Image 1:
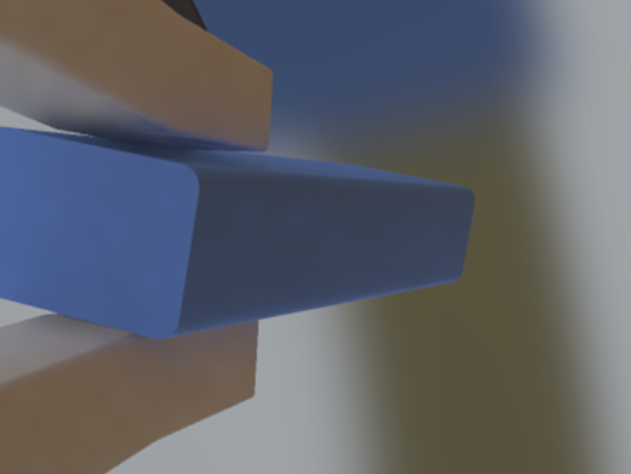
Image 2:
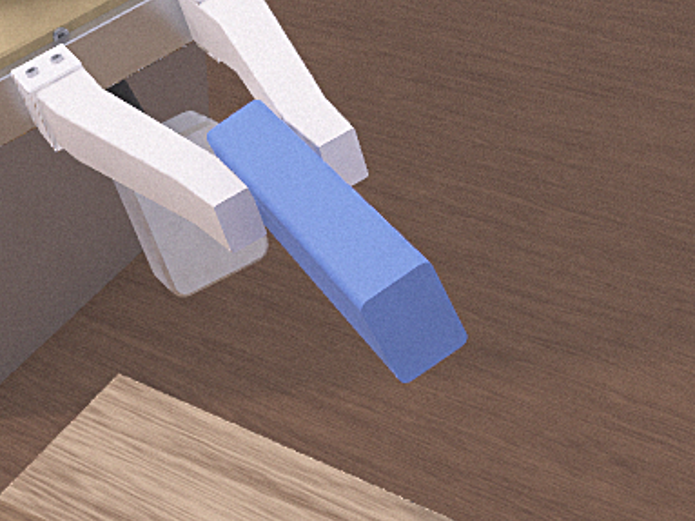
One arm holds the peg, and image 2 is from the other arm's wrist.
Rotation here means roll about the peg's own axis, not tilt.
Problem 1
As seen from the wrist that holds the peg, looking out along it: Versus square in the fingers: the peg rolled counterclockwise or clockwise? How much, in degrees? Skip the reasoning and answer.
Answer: clockwise, 8°
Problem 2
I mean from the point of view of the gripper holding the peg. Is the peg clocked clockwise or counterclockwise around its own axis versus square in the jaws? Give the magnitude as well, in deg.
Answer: clockwise, 8°
